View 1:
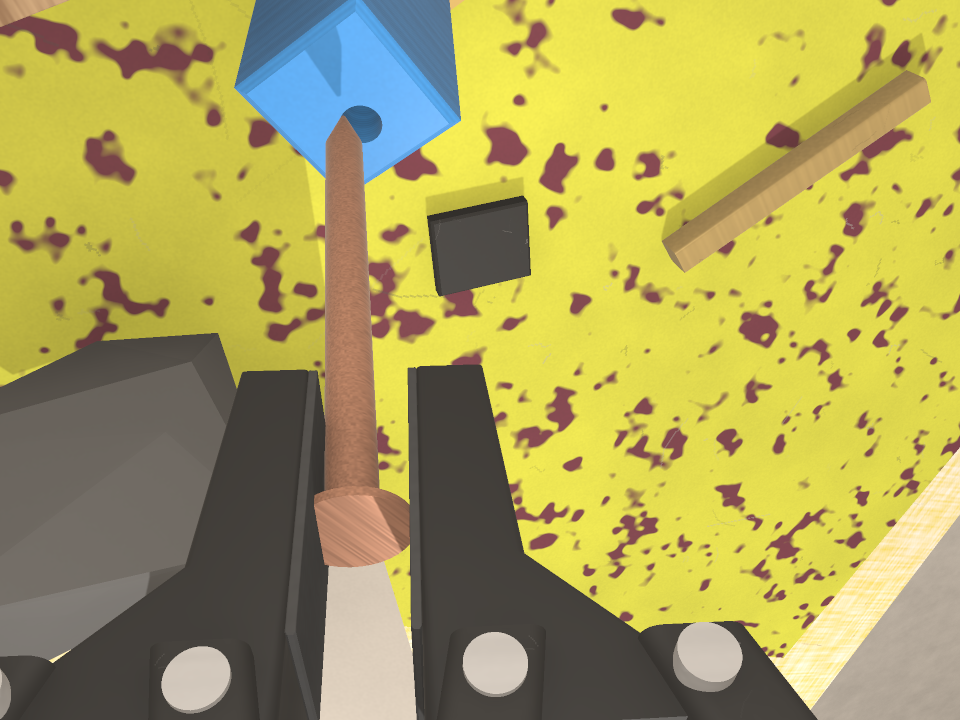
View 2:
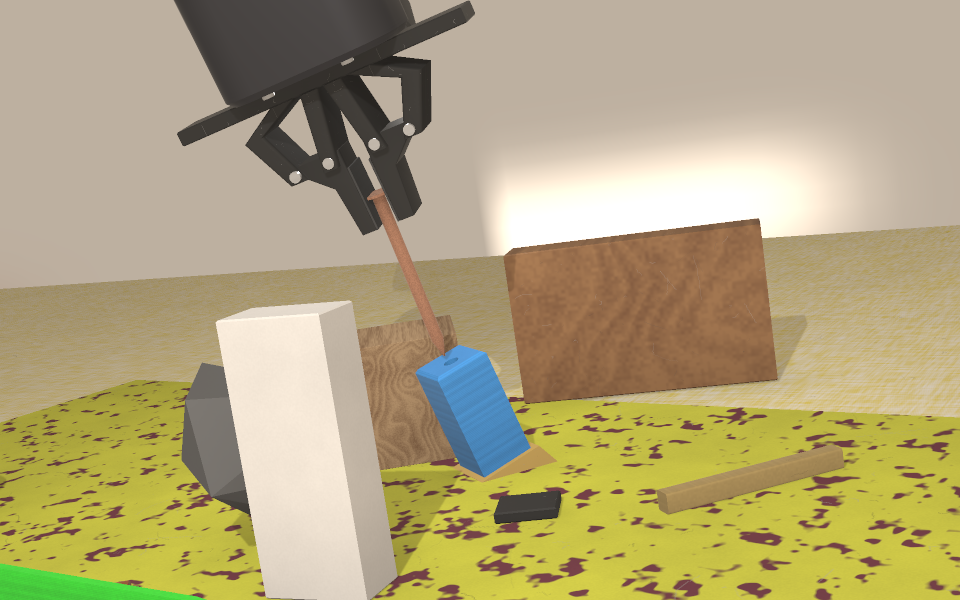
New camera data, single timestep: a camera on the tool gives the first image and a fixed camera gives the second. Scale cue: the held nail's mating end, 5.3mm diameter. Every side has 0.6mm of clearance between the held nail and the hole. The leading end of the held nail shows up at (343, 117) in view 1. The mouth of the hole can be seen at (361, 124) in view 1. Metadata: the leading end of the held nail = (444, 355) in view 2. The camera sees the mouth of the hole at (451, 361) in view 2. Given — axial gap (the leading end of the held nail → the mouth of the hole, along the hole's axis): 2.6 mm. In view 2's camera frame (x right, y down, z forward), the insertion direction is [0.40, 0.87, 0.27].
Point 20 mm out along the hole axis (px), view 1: (357, 200)
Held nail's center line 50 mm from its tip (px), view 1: (348, 351)
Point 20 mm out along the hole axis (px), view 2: (430, 319)
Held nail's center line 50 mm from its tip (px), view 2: (399, 246)
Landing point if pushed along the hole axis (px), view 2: (447, 360)
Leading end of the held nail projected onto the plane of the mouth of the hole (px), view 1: (343, 109)

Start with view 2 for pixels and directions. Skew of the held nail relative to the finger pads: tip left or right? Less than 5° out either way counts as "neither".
neither

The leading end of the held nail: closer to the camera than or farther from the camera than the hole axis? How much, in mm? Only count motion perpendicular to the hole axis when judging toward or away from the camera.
Farther, 3.3 mm

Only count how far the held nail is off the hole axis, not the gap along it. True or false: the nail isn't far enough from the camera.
False

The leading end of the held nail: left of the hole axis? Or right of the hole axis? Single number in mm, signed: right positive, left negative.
-1.4

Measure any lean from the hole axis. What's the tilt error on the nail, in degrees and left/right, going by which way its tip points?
2.9° left

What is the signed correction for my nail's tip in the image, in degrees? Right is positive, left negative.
2.9°

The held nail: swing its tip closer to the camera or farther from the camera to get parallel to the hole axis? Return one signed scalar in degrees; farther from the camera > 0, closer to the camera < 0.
-0.9

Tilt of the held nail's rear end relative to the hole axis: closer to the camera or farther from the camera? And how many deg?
Closer, 0.9°

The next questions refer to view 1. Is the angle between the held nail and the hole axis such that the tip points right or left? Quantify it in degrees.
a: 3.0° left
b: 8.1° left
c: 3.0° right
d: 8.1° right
a

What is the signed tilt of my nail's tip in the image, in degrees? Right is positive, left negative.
-3.0°
